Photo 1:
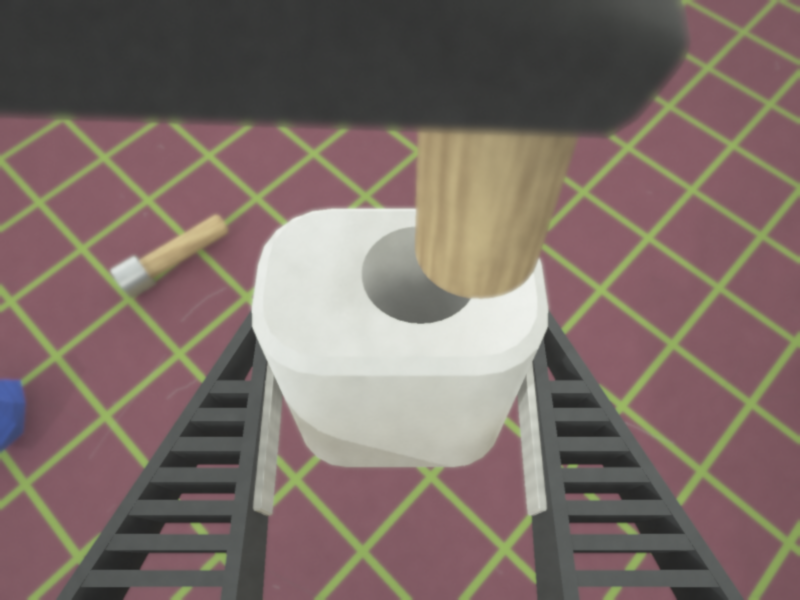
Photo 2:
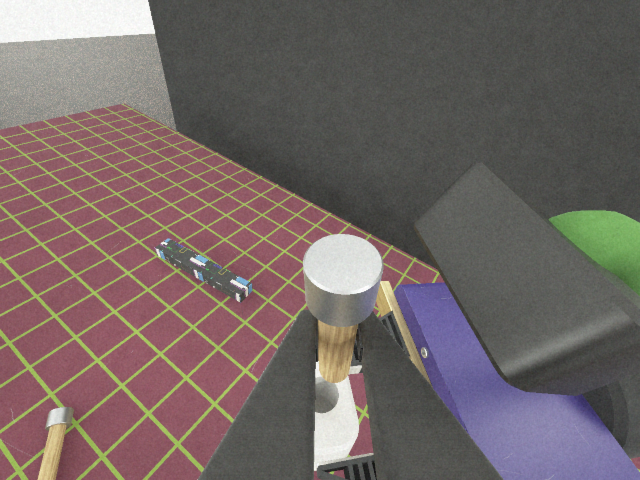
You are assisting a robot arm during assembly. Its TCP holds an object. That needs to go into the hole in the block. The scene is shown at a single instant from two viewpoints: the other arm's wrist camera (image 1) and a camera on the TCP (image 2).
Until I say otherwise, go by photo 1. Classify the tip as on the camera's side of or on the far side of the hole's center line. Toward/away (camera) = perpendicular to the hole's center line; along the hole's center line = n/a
Camera's side
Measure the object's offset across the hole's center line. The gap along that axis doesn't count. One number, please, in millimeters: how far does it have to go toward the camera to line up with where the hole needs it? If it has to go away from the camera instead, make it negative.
-4.7 mm
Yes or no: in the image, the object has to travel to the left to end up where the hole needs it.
Yes
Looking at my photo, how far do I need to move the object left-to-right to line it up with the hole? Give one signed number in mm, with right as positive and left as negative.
-5.6 mm
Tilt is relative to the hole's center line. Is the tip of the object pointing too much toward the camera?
Yes
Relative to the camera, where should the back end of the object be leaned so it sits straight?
Toward the camera
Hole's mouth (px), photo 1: (419, 272)
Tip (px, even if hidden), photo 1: (474, 256)
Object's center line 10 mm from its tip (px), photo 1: (487, 184)
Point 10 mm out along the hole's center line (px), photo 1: (422, 219)
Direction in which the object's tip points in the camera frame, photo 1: [0.00, 0.54, 0.84]
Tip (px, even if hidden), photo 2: (334, 368)
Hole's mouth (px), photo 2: (321, 394)
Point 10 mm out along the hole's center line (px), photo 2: (322, 385)
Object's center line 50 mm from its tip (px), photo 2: (340, 292)
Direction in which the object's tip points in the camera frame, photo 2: [0.00, 0.68, 0.73]
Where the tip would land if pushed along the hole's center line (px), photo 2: (332, 379)
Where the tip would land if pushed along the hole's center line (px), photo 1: (464, 312)
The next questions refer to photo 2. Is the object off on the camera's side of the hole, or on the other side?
the other side
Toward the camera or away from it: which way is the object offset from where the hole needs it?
Away
